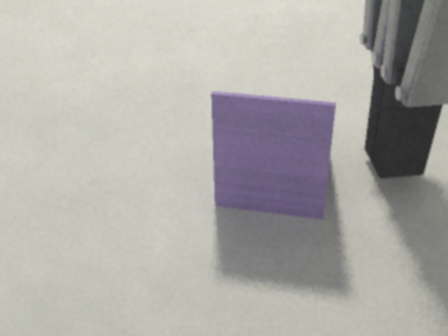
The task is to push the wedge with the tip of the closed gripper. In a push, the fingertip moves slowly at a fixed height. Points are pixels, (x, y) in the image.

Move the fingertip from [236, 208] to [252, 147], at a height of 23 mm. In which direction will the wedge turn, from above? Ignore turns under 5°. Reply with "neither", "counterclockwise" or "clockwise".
clockwise

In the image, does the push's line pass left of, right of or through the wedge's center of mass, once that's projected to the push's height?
Left of it

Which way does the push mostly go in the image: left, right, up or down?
up
